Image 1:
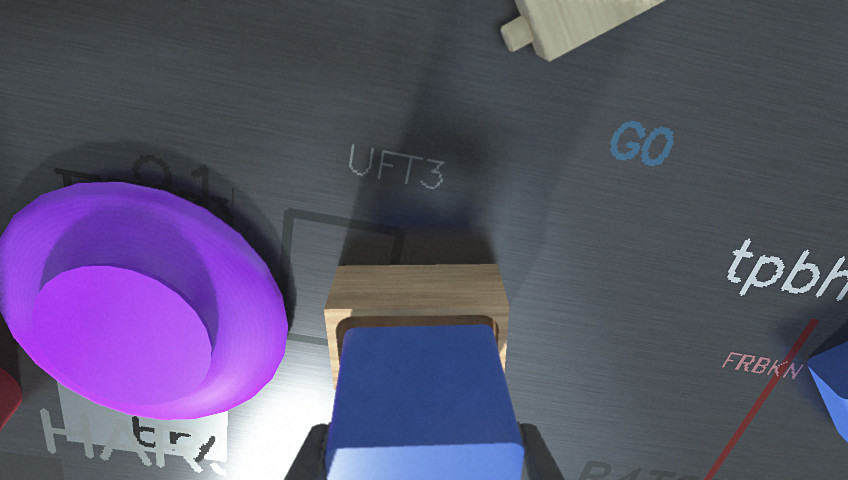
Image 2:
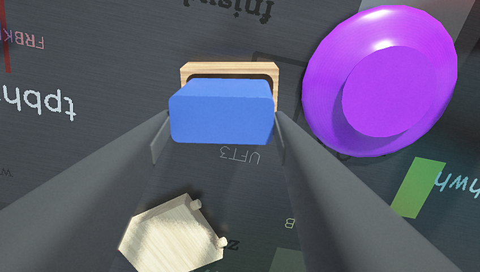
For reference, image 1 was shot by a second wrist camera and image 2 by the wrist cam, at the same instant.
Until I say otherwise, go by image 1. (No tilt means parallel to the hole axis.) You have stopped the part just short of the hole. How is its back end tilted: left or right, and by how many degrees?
Right, 2°
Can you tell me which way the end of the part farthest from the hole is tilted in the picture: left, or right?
Right
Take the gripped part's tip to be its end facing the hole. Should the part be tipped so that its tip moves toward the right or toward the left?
Its tip should move toward the right.
